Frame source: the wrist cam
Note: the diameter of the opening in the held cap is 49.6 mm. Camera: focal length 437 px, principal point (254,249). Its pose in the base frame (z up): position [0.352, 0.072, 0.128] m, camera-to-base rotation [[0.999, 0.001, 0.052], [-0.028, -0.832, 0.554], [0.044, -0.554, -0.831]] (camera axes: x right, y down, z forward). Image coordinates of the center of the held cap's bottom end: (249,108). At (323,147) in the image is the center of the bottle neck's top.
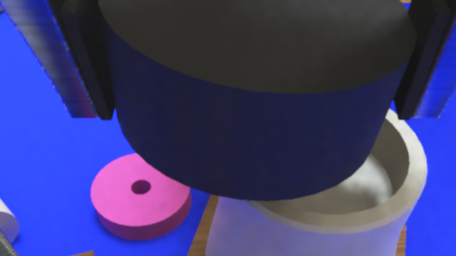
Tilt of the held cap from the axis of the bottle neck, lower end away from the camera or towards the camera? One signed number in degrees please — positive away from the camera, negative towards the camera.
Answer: -4

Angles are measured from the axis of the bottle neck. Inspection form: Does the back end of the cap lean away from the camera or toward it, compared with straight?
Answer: The back end leans 4° away from the camera.

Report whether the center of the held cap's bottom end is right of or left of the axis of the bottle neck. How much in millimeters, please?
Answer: Left, 17.5 mm

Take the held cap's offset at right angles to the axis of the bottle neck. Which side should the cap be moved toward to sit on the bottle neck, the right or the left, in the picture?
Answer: right

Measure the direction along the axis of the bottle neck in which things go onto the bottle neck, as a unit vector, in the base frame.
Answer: [0.00, 0.00, -1.00]

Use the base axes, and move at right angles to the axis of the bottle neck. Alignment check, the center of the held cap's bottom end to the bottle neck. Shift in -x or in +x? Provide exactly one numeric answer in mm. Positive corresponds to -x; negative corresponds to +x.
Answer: -17.5

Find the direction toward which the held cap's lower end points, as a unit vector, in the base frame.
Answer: [-0.07, -0.05, -1.00]

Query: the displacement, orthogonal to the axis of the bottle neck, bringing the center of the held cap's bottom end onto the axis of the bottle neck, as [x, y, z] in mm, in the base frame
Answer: [17.5, -1.2, 0.0]

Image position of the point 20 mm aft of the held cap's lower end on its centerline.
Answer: (261,10)

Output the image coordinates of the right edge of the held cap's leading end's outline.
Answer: (374,130)

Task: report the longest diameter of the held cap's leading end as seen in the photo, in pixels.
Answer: 258 px

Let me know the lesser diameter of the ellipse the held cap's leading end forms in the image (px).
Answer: 158 px

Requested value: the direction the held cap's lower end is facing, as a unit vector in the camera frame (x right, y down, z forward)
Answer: [-0.11, 0.60, 0.80]

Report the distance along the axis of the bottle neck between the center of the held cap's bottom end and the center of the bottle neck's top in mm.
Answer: 9.6 mm

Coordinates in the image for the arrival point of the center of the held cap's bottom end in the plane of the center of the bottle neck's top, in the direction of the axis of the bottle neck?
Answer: (247,142)

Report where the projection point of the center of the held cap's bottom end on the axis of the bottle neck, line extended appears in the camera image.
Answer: (331,113)
